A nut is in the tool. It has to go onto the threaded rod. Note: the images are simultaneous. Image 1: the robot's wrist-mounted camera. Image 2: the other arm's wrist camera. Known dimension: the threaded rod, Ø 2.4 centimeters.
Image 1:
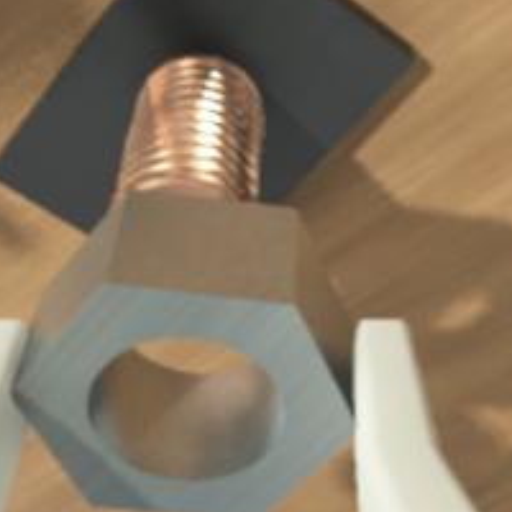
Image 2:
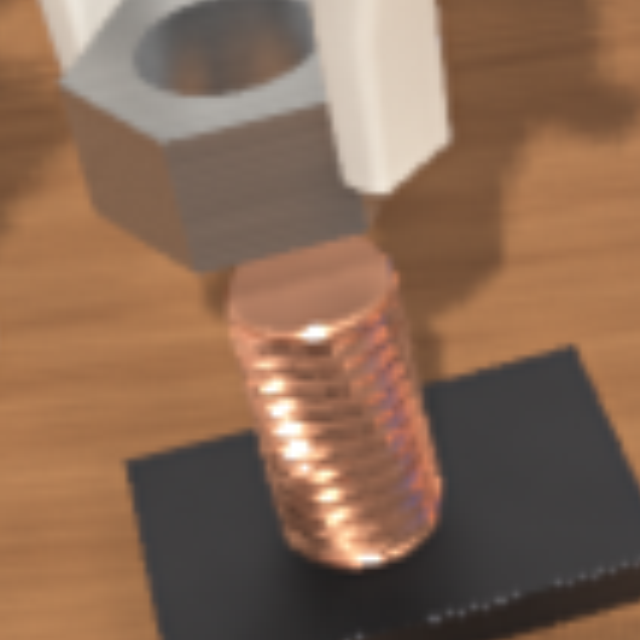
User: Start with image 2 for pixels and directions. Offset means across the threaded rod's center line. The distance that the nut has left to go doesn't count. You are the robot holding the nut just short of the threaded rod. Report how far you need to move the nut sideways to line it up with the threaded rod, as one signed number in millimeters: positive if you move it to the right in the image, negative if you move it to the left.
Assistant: +3.2 mm

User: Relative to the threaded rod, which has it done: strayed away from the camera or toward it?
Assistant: away

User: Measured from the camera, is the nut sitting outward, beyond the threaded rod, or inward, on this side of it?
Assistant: Outward

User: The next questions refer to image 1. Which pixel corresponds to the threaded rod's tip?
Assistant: (178, 242)

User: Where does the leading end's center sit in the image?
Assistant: (199, 308)

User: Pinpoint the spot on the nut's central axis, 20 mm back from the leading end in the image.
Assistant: (186, 411)

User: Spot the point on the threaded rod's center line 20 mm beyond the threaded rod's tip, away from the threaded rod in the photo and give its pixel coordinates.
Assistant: (163, 327)

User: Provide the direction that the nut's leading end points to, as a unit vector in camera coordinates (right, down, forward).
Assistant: [0.00, -0.54, 0.84]

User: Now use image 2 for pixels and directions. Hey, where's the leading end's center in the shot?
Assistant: (258, 173)

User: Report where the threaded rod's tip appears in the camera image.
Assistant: (307, 280)

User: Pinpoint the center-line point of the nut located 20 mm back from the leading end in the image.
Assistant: (228, 44)

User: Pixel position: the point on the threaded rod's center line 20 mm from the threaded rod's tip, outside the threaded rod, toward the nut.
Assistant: (280, 158)

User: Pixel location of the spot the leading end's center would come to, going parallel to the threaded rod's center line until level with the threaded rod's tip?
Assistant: (281, 271)

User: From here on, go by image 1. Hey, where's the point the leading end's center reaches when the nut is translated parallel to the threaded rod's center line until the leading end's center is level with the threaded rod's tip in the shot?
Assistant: (208, 241)
